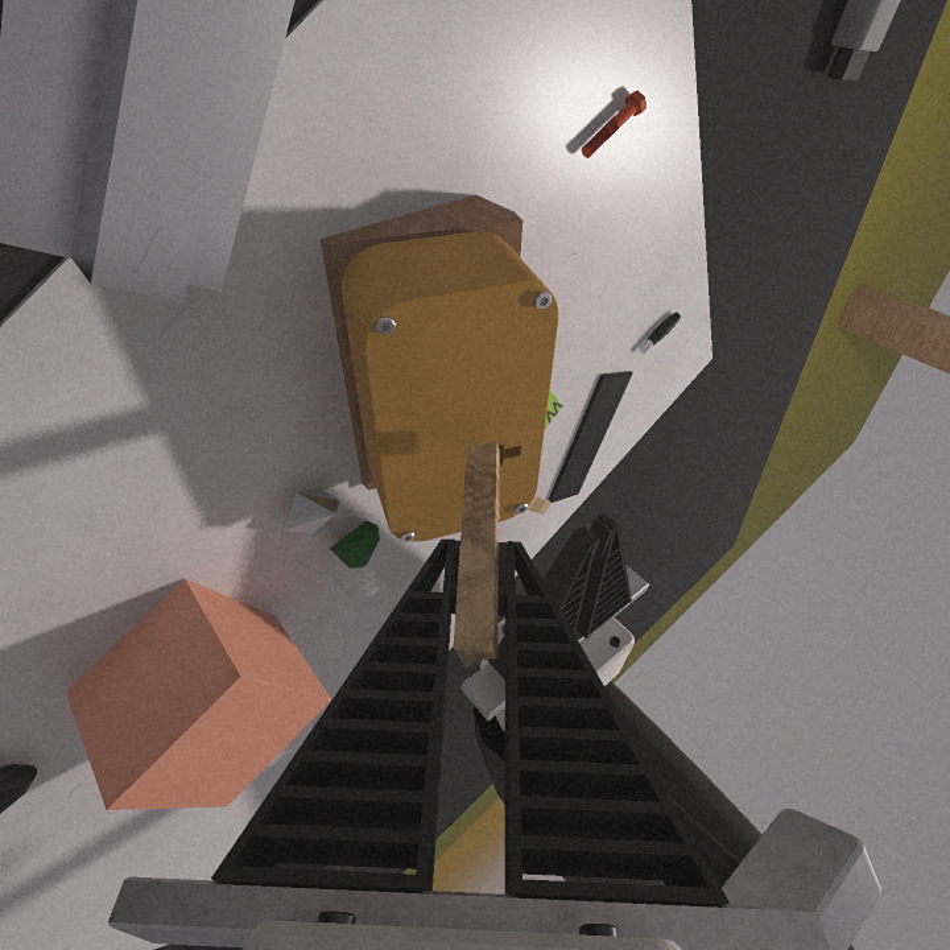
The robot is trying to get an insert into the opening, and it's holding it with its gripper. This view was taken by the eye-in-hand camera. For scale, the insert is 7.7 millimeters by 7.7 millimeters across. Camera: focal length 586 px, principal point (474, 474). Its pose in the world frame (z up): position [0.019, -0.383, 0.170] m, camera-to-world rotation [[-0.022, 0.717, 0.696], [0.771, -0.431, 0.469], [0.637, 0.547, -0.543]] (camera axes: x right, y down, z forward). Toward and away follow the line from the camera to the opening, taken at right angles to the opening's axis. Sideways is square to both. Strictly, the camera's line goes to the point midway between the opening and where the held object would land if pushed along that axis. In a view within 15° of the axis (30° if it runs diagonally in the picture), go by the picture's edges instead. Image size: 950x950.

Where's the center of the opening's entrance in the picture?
(507, 453)

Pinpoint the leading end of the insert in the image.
(484, 447)

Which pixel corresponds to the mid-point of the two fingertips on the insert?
(480, 550)

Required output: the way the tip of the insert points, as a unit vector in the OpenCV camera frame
[0.04, -0.71, 0.71]

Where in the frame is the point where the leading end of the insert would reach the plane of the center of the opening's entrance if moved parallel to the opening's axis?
(478, 435)

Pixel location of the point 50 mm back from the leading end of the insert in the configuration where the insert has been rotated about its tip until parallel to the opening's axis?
(561, 592)

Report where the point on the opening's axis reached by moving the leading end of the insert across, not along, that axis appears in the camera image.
(514, 465)

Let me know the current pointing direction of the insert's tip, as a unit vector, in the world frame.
[-0.02, 0.66, -0.75]

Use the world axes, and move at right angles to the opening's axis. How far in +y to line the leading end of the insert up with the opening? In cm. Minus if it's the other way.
0.90

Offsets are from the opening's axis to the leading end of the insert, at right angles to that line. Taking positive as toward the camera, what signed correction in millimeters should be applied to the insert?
-12.8 mm

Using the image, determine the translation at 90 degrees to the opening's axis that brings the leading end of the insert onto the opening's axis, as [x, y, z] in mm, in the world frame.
[9.8, 9.0, 3.3]

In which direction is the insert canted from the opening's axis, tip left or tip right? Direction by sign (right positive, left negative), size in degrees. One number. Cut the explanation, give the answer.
20

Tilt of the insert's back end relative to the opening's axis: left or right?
left

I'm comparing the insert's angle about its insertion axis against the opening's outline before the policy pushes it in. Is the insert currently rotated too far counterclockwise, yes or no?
Yes.

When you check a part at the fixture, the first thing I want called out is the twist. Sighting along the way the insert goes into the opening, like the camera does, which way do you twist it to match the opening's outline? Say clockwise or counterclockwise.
clockwise
